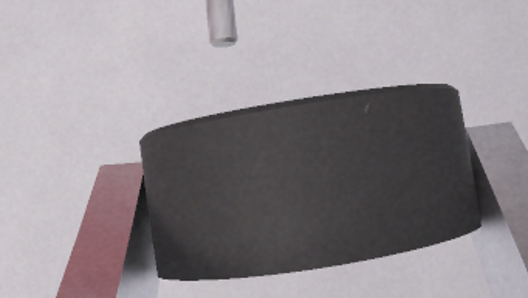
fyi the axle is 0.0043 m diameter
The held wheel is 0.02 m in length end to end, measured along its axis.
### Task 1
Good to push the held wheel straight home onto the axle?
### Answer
No. Tilt the held wheel's back end 4 degrees closer to the camera, pivoting on its leading end. Move the held wheel 9.7 mm left and 0.8 mm farther from the camera. Then guide it straight on.
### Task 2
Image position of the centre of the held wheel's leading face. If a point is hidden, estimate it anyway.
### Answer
(298, 115)
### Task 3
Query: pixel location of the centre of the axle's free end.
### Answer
(224, 44)
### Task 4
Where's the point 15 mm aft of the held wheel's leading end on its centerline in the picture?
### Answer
(314, 218)
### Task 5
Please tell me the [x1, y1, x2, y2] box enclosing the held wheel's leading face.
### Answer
[139, 82, 457, 140]
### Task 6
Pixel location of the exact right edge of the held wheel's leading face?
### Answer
(453, 89)
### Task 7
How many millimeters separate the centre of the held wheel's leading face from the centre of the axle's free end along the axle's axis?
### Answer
12.0 mm
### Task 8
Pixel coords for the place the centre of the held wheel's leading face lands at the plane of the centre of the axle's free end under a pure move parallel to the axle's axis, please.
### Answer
(288, 35)
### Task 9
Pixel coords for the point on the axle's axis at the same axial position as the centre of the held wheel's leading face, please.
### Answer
(232, 124)
